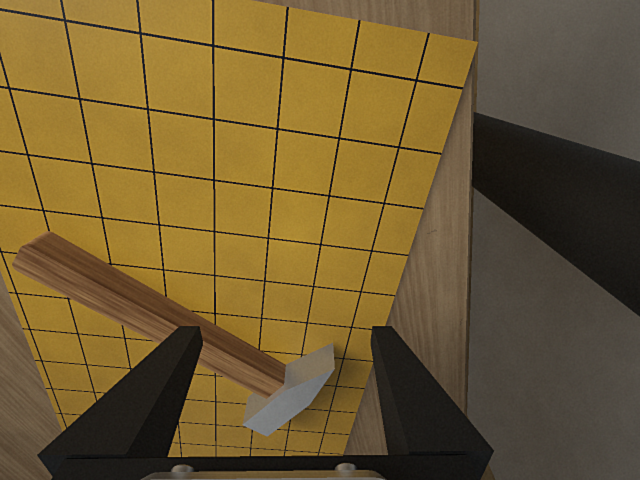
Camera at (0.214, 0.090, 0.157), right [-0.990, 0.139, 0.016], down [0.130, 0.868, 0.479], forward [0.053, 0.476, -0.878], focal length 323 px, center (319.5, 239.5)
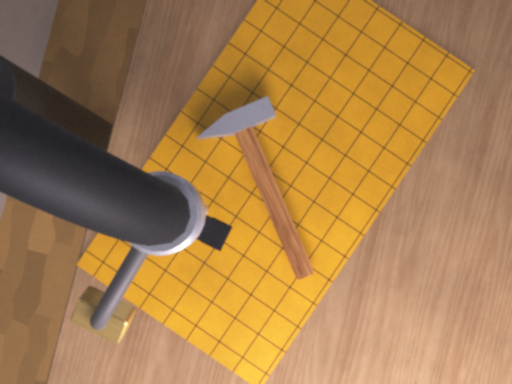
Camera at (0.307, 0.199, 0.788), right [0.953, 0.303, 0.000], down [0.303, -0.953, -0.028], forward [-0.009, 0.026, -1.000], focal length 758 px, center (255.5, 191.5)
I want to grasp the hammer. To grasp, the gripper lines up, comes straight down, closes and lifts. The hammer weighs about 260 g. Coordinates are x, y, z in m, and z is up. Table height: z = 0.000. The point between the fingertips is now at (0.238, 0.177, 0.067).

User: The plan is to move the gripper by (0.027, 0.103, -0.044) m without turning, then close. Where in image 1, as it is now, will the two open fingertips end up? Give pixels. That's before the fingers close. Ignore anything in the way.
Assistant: (232, 403) and (330, 403)

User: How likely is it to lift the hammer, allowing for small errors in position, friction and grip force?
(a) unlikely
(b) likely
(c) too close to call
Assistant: c
